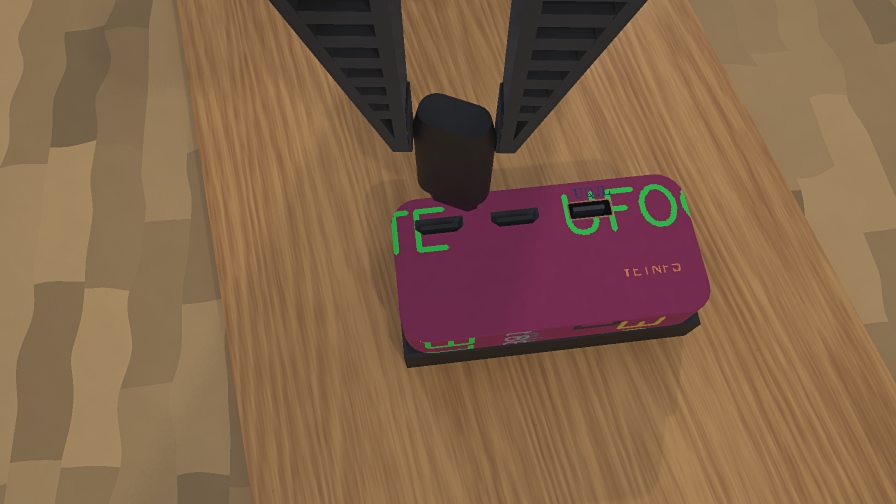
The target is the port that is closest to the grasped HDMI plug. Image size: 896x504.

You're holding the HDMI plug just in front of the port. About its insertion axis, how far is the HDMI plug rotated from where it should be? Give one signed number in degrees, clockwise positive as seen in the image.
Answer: +27°

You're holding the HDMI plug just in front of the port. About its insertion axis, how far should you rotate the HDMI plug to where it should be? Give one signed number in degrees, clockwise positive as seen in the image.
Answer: -27°

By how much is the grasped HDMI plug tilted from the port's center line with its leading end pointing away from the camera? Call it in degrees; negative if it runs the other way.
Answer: 0
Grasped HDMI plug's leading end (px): (453, 199)
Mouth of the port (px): (439, 225)
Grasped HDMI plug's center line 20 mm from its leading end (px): (453, 162)
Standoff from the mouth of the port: 16.6 mm
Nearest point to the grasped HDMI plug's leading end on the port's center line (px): (438, 200)
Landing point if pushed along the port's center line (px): (452, 224)
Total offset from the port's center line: 4.1 mm
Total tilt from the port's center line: 0°
